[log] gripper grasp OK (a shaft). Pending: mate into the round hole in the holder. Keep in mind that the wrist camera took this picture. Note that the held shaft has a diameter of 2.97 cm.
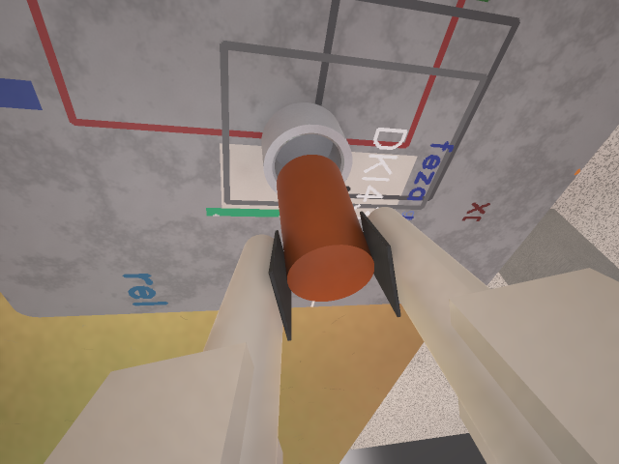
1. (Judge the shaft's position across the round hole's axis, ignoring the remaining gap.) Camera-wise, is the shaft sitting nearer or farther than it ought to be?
farther
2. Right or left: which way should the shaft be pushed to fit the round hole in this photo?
It should be pushed to the right.
